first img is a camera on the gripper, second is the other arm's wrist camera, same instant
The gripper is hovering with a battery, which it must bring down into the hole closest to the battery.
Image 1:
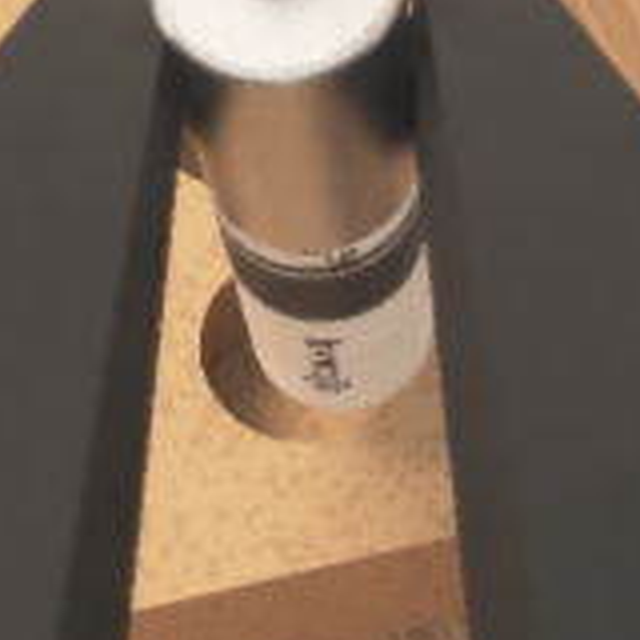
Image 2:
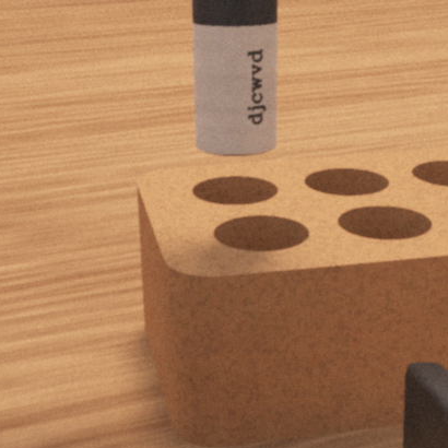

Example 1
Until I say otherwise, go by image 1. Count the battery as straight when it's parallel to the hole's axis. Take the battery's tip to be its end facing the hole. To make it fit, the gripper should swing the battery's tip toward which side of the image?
Left
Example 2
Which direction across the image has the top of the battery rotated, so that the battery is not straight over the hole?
Left
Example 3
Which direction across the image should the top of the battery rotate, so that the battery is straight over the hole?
Right
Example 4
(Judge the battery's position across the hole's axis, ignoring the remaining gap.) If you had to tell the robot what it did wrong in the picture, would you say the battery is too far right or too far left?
I'd say it's too far right.
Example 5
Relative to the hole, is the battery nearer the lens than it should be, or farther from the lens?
Nearer
